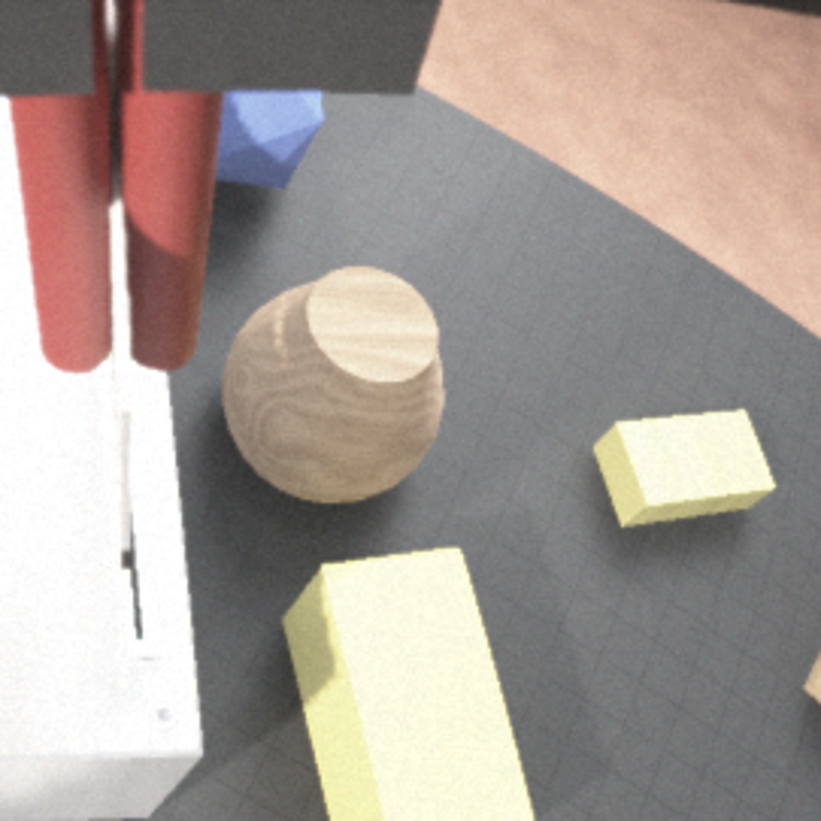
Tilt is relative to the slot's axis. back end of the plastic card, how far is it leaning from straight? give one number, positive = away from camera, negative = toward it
-5°
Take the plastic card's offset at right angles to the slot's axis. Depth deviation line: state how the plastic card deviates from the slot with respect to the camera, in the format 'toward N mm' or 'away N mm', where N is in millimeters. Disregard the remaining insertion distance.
toward 8.1 mm
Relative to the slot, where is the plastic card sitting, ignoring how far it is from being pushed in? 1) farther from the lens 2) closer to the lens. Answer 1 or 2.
2
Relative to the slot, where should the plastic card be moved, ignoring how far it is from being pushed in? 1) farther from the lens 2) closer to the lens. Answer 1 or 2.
1
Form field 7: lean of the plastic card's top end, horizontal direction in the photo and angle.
Left, 6°
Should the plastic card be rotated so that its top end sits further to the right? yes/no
yes
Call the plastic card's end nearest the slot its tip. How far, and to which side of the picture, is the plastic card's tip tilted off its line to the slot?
6° to the right
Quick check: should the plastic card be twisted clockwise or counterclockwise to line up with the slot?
counterclockwise
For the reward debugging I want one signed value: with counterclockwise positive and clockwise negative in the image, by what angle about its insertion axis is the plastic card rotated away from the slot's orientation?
-2°
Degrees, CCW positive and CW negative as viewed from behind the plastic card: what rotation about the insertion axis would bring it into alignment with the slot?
2°
